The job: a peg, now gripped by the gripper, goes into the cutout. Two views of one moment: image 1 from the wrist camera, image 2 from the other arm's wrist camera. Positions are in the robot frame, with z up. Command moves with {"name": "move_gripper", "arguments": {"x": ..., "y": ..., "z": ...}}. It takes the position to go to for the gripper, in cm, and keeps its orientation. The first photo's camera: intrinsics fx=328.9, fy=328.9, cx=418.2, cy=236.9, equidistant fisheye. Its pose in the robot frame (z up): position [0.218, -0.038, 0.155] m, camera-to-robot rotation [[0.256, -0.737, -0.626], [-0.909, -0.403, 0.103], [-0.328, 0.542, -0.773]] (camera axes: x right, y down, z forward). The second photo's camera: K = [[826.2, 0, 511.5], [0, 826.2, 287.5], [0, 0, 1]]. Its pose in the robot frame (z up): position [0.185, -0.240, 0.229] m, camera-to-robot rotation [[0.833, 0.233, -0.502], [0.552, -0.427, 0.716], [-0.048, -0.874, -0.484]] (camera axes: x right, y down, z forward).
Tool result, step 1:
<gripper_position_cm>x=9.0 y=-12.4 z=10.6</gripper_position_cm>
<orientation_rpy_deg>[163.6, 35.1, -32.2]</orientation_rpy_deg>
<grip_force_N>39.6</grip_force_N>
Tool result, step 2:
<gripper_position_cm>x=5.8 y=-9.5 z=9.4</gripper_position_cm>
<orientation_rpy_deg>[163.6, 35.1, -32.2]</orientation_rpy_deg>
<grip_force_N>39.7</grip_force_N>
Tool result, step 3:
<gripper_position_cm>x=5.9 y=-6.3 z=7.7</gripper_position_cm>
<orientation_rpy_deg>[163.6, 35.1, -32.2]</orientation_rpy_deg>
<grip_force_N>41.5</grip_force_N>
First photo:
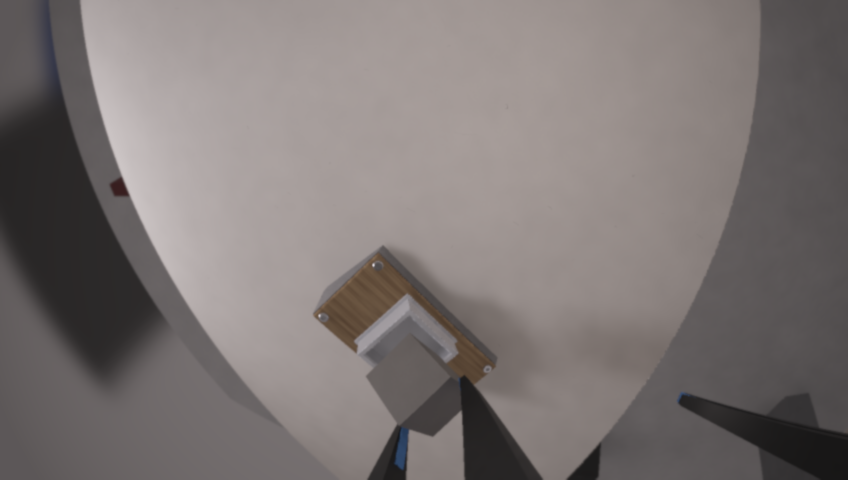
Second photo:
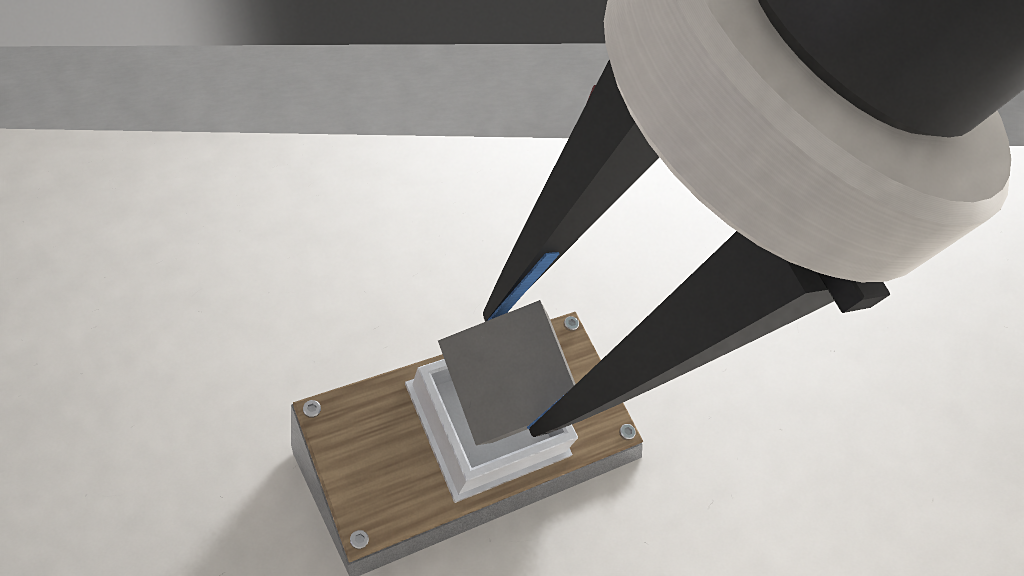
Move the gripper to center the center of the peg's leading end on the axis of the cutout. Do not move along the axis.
{"name": "move_gripper", "arguments": {"x": 5.7, "y": -6.8, "z": 7.7}}
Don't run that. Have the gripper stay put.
{"name": "move_gripper", "arguments": {"x": 5.9, "y": -6.3, "z": 7.7}}
